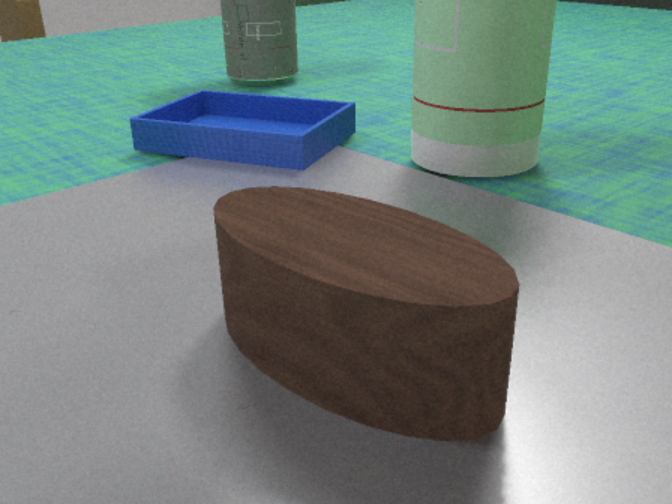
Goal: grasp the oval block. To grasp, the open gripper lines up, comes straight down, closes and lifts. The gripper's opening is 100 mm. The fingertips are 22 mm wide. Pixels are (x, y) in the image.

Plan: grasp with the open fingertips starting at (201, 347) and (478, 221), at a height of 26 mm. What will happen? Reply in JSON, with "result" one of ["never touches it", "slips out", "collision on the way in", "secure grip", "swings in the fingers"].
{"result": "secure grip"}
